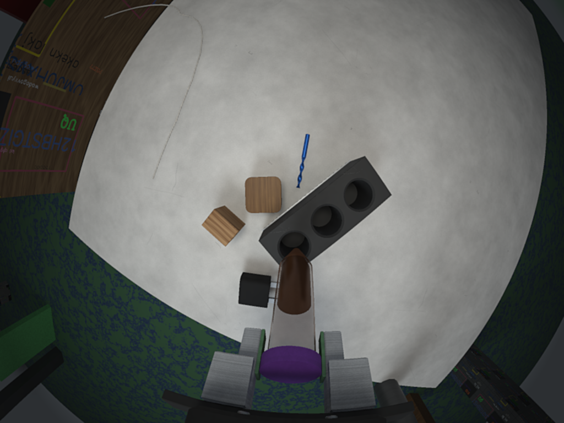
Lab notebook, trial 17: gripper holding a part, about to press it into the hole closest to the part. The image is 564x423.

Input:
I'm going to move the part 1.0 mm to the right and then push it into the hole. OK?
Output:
Not yet. That move goes the wrong way. Tilt the part's tail end 7 degrees to the right and 18 degrees nearer to the camera, pivoting on its tip. Shift the part 1.0 mm to the left. Then push it straight in.

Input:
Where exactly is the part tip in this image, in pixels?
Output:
[296, 251]

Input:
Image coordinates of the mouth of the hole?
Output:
[294, 247]

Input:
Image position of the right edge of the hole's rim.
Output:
[309, 244]

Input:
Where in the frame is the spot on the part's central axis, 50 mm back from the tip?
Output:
[294, 292]

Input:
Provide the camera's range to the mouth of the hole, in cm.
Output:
21.0 cm

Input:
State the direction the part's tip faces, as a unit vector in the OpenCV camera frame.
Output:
[0.07, -0.43, 0.90]

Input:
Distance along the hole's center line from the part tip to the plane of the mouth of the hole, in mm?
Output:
Hard to tell from this far: probably 4 to 26 mm. A closer look would settle it.

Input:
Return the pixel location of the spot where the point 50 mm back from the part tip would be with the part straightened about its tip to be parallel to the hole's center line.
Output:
[300, 272]
